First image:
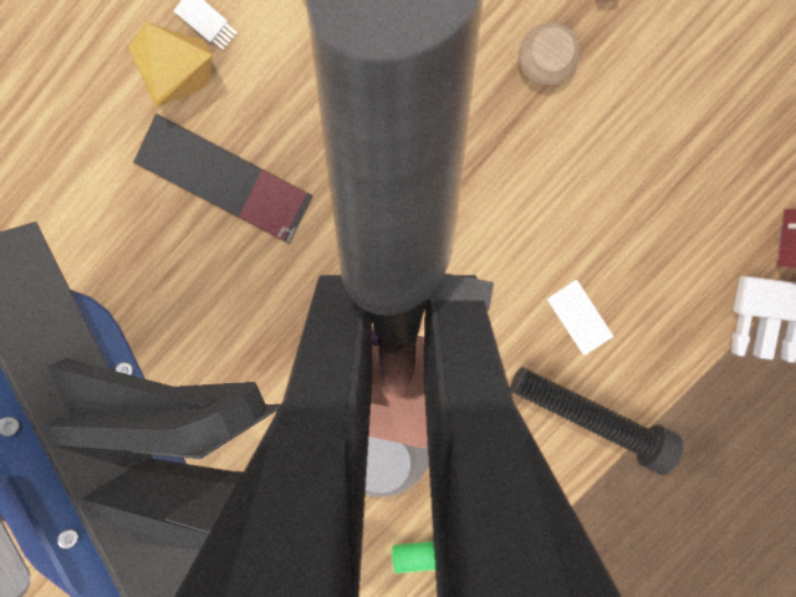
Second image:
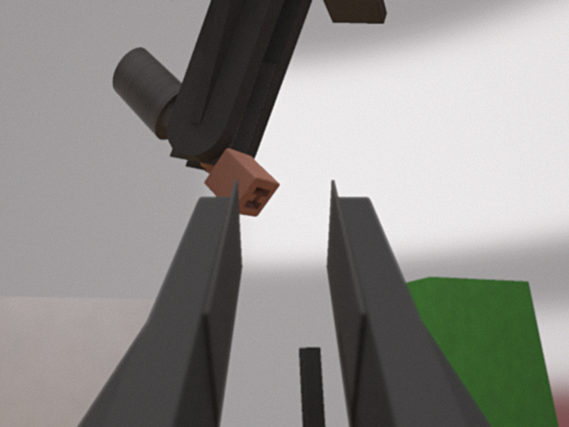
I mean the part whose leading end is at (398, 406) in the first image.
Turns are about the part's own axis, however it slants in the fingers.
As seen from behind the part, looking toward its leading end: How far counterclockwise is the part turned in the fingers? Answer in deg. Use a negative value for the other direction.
-13
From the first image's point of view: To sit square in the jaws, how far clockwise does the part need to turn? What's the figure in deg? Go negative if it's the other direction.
-13
